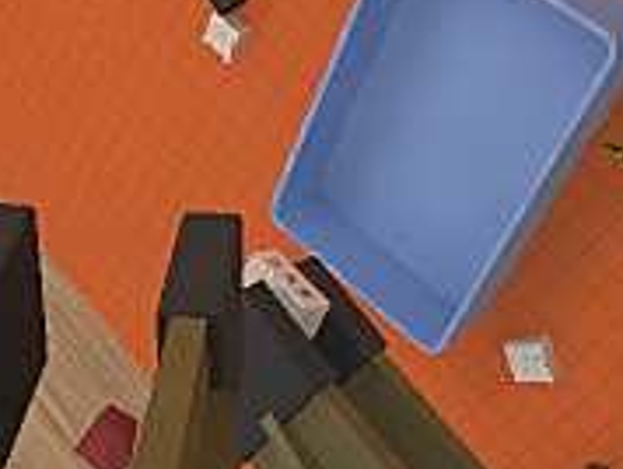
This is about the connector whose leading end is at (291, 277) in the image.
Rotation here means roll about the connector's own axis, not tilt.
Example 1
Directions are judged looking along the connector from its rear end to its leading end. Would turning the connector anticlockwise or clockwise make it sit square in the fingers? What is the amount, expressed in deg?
clockwise, 8.4 degrees
